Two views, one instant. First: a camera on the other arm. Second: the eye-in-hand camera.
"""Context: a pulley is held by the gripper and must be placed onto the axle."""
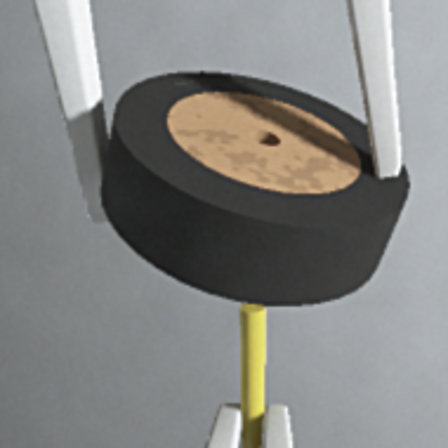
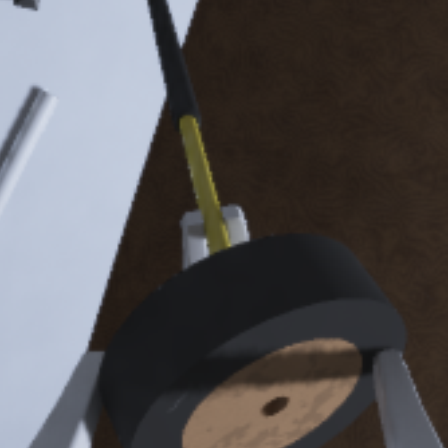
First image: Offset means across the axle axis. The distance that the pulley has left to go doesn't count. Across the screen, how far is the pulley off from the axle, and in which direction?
1.2 mm to the left
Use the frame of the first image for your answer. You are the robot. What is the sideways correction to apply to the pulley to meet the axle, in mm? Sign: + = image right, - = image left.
+1.2 mm
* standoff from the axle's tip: 12.3 mm
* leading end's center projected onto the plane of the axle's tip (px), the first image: (243, 303)
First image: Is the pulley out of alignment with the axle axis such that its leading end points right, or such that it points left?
left
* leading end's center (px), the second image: (233, 337)
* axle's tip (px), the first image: (252, 307)
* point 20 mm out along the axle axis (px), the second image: (255, 383)
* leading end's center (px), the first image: (242, 214)
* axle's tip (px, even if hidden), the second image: (230, 289)
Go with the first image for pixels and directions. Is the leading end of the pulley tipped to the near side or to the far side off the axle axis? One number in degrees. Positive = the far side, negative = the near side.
17
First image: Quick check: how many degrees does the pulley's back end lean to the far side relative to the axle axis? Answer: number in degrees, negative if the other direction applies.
-17
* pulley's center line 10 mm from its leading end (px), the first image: (262, 147)
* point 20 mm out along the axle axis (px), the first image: (252, 158)
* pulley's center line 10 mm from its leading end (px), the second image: (269, 397)
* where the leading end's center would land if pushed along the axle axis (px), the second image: (220, 282)
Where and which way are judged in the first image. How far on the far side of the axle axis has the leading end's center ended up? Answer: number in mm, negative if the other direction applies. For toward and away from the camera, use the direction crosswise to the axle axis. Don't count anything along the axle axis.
1.5
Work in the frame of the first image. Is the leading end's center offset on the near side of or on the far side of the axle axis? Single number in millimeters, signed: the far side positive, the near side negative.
1.5
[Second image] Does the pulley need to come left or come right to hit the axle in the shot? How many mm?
Right, 1.1 mm
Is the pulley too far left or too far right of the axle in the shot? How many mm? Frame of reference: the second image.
Left, 1.1 mm
